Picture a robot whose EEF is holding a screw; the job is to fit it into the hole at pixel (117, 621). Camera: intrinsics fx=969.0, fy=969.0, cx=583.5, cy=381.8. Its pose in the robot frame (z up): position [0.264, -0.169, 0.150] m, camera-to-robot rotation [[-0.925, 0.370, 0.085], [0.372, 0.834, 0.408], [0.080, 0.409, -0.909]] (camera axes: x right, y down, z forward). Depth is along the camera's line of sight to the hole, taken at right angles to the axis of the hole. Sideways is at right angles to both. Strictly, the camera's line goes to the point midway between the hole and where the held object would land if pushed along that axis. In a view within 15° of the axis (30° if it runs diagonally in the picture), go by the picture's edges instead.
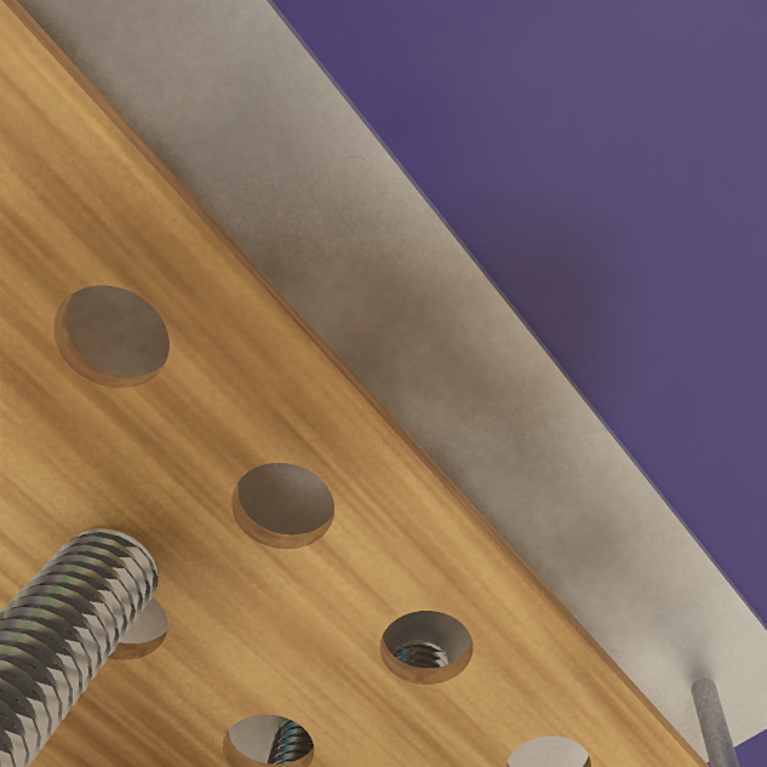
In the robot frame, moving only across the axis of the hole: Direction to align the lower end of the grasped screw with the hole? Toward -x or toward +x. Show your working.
Move to the right ≈ 3.8 mm, along [-0.56, 0.83, 0.00]
Move away from the viewer ≈ 9.0 mm, along [0.83, 0.56, 0.00]
x: 3.8 × -0.56 + 9.0 × 0.83 = 5.3 mm
Answer: +x
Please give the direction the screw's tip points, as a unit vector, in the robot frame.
[-0.07, 0.07, -1.00]
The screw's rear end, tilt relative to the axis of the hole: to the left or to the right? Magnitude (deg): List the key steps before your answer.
Tip at (112, 567)
20 mm back along its center line: (22, 675)
If it were straight, that would be at (41, 680)
The difference has a component of 20.0 px to the left
At about 10.42 px/mm, that's 20.0 / 10.42 = 1.9 mm
Its rear end leans asin(1.9 / 20) = 5° that way, so its tip points to the right
Answer: 5° left
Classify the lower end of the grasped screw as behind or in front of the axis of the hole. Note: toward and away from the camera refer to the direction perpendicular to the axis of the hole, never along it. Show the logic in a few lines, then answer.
Tip at (112, 567), hole at (117, 621)
Gap along the axis ≈ 2.1 mm
Pushed straight in, it lands at (118, 557)
Its miss has a component of 59.4 px toward the viewer
Scale that way ≈ 6.57 px/mm
Offset = 59.4 / 6.57 = 9.0 mm
Answer: in front
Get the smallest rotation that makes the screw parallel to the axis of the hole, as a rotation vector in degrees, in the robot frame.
[-4, -4, 0]
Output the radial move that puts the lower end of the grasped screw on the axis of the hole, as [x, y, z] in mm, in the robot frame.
[5.4, 8.2, 0.0]
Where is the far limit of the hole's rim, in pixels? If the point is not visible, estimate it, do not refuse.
(97, 654)
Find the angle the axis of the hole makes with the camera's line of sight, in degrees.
42
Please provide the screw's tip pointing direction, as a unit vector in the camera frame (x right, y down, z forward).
[0.01, -0.37, 0.93]
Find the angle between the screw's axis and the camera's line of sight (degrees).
41
